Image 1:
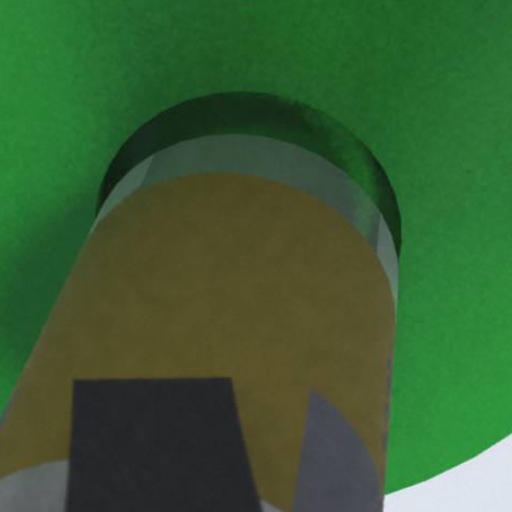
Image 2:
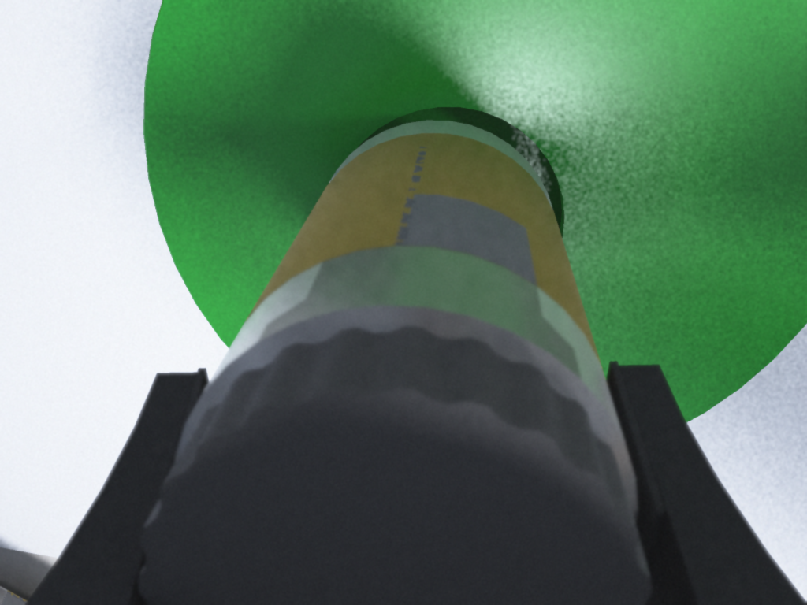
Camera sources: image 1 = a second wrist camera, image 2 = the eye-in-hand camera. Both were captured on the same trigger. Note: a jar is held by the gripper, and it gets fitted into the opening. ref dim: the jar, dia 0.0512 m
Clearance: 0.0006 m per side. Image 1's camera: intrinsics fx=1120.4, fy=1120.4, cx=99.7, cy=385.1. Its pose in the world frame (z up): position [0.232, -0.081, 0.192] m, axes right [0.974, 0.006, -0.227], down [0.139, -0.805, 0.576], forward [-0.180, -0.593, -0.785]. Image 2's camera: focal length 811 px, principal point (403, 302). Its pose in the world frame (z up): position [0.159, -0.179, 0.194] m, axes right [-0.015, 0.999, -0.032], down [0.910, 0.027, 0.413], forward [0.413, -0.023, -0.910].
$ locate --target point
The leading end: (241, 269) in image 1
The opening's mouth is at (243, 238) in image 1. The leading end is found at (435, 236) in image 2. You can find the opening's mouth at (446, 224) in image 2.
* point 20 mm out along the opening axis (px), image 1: (227, 299)
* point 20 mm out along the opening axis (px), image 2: (448, 257)
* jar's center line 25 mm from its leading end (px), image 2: (430, 280)
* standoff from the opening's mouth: 6.2 mm
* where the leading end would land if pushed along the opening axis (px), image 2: (435, 227)
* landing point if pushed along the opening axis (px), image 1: (246, 251)

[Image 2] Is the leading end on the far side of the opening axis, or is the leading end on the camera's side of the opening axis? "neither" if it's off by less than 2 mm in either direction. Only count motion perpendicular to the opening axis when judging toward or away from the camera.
neither

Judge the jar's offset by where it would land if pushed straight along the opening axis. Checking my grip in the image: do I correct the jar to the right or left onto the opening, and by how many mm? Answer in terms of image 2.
Right, 2.5 mm

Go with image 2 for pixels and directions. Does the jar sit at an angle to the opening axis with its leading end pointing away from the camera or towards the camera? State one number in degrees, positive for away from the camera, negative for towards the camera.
1
